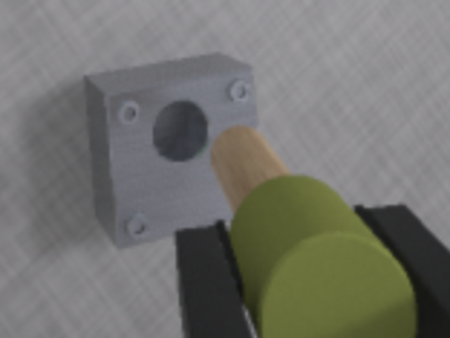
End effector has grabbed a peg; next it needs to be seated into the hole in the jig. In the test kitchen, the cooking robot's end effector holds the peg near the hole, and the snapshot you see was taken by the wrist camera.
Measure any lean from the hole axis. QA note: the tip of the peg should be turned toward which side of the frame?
Left

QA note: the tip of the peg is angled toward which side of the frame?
Right

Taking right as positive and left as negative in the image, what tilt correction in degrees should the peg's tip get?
-14°

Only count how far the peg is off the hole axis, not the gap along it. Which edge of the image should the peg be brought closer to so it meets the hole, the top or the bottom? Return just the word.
bottom

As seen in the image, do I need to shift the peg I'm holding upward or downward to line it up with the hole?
downward
